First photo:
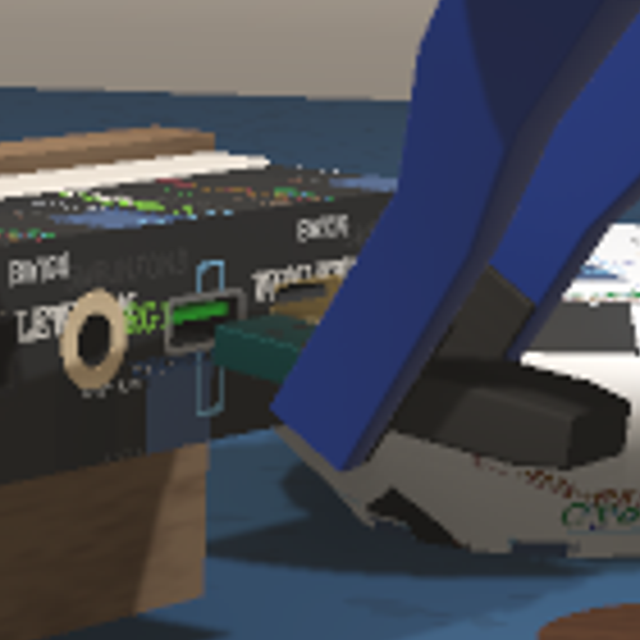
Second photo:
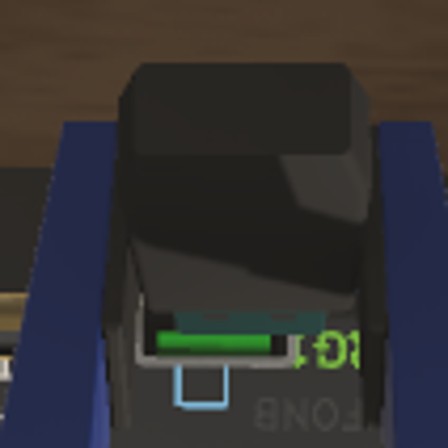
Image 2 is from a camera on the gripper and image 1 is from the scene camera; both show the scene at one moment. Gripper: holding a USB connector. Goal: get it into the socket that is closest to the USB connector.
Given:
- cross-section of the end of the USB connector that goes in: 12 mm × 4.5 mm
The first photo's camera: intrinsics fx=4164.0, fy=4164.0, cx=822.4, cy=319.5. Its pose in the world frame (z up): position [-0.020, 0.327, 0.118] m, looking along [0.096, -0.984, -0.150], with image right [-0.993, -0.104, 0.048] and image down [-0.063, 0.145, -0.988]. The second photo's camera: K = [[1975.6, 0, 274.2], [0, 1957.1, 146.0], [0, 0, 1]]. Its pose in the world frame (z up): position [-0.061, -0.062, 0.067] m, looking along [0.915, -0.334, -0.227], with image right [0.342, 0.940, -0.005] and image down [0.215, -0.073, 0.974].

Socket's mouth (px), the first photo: (204, 321)
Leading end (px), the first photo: (243, 338)
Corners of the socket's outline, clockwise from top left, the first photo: (170, 305), (239, 293), (238, 336), (169, 348)
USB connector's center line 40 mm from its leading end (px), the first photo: (554, 423)
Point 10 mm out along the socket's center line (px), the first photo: (276, 331)
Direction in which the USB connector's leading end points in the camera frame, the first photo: [-0.89, -0.22, 0.41]
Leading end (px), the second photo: (250, 307)
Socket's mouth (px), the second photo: (215, 329)
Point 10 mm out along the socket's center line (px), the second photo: (219, 312)
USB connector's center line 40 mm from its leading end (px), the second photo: (243, 139)
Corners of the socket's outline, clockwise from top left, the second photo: (142, 299), (288, 302), (288, 358), (141, 356)
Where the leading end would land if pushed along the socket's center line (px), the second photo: (246, 320)
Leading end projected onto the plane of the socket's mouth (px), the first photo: (190, 330)
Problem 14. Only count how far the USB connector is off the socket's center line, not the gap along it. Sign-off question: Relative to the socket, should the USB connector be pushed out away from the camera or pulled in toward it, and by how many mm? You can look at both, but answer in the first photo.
Out away from the camera, 2.4 mm
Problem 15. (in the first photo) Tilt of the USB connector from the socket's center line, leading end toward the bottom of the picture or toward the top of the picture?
Up
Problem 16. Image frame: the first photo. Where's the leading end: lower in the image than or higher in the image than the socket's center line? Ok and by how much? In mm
Lower, 1.3 mm
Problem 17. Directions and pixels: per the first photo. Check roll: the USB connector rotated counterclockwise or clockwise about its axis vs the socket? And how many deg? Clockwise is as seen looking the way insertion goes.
0 deg
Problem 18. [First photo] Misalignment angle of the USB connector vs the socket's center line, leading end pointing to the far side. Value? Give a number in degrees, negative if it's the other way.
-5
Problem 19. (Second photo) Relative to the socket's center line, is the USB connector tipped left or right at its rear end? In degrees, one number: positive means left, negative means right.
4
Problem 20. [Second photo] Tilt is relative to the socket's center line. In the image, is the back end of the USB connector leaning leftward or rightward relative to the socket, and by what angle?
Leftward, 4°
